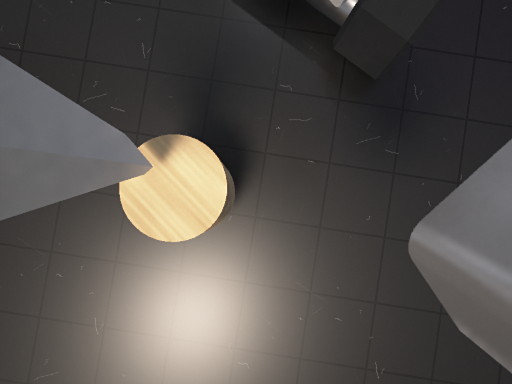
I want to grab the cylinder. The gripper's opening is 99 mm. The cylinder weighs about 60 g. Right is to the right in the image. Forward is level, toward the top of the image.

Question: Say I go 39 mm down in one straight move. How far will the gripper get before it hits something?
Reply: About 13 mm
